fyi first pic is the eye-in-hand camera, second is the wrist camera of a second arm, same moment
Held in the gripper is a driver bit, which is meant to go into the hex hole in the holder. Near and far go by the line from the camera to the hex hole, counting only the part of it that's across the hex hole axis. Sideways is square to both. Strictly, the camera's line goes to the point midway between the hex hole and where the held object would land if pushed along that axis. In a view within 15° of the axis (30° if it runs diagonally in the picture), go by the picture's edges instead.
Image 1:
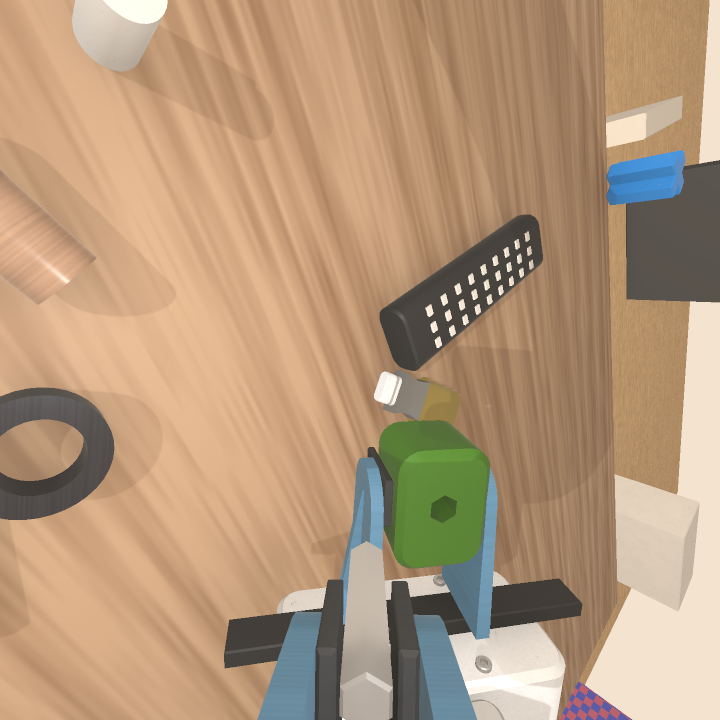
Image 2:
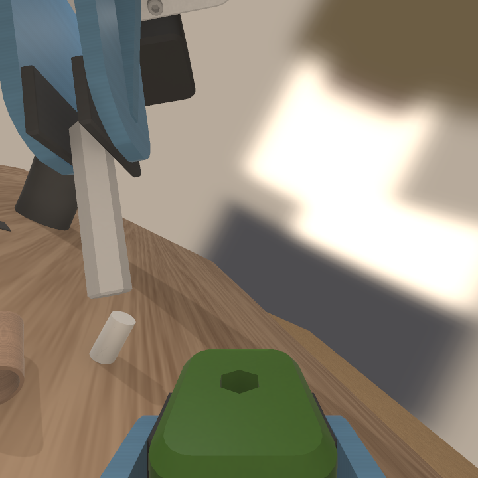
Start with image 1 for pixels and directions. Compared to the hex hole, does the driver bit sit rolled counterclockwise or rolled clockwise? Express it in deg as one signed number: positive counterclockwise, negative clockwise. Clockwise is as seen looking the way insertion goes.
1
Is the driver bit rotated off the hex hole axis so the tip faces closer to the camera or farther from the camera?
farther
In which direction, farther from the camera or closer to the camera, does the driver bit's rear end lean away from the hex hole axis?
closer
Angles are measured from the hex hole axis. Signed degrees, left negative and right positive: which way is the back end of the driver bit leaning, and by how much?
-6°
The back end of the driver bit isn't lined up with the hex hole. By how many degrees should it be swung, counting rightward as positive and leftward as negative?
+6°
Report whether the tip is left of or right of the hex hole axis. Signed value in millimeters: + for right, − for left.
-22
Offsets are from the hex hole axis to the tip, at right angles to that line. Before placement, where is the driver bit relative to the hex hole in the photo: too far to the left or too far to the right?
It's too far to the left.
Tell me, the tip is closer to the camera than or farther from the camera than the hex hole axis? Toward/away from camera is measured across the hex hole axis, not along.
closer
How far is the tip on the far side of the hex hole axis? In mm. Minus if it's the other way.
-12
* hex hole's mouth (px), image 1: (443, 509)
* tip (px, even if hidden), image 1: (366, 557)
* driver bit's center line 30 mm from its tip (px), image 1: (366, 664)
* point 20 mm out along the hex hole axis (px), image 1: (478, 559)
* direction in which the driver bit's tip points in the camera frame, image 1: [0.02, -0.02, 1.00]
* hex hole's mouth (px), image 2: (239, 380)
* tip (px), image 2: (111, 295)
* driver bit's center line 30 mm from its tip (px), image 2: (93, 156)
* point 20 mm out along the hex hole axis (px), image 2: (239, 277)
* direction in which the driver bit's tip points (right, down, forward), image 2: [0.21, 0.96, -0.18]
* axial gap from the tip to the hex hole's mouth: 17 mm
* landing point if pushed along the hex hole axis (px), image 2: (111, 379)
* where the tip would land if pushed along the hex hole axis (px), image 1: (353, 514)
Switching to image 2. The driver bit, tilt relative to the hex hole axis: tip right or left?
right
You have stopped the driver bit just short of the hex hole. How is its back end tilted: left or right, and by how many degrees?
Left, 9°
